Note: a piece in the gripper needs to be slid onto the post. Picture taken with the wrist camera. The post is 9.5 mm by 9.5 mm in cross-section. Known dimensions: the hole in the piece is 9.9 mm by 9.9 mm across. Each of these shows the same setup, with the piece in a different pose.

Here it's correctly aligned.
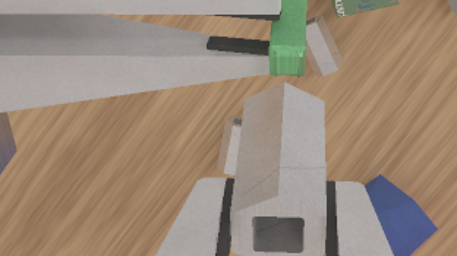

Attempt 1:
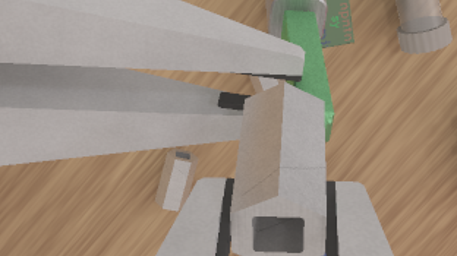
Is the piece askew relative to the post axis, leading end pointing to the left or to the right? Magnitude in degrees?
right, 5.3°
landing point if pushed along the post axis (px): (283, 107)
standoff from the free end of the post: 3.7 mm

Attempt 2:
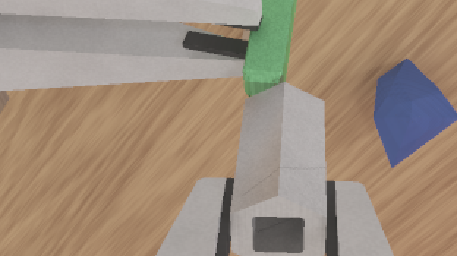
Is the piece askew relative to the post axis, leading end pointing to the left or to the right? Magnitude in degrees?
left, 2.8°
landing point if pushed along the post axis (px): (286, 100)
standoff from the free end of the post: 4.9 mm

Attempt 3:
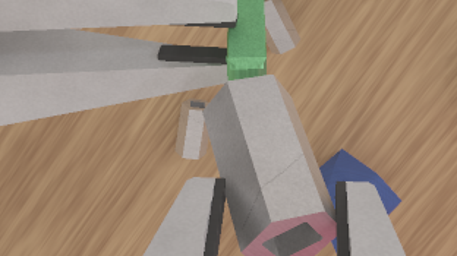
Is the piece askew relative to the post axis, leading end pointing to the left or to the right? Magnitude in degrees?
left, 14.1°
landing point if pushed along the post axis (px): (247, 78)
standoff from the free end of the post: 9.0 mm

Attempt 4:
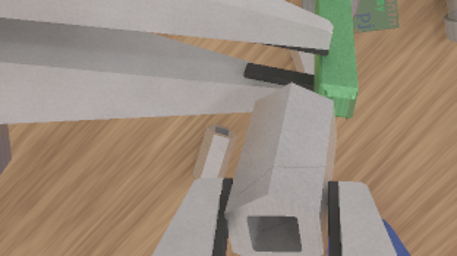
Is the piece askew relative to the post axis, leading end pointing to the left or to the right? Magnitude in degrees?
right, 5.7°
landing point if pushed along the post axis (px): (297, 102)
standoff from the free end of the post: 6.0 mm

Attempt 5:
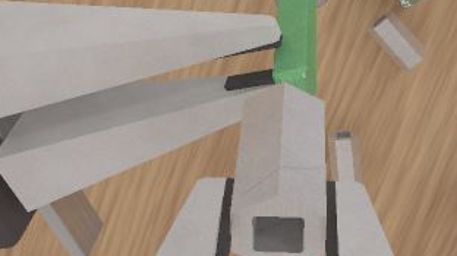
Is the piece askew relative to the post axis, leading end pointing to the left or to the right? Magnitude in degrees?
left, 0.1°
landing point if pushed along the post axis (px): (286, 73)
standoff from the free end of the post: 17.7 mm

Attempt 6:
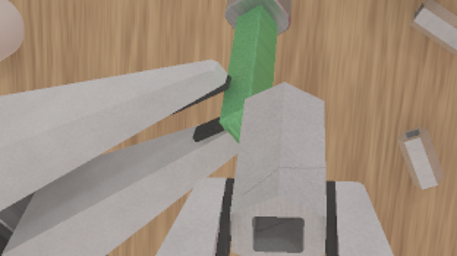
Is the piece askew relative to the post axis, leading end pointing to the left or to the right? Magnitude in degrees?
0.0°
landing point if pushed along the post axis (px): (285, 102)
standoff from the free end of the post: 5.7 mm

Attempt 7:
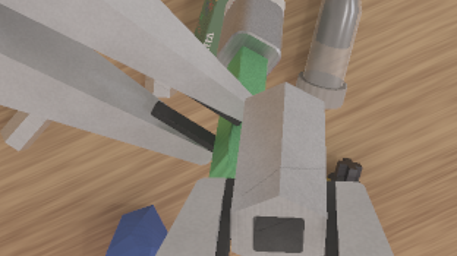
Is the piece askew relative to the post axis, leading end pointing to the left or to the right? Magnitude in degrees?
right, 0.1°
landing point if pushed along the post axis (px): (284, 115)
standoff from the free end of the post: 0.5 mm
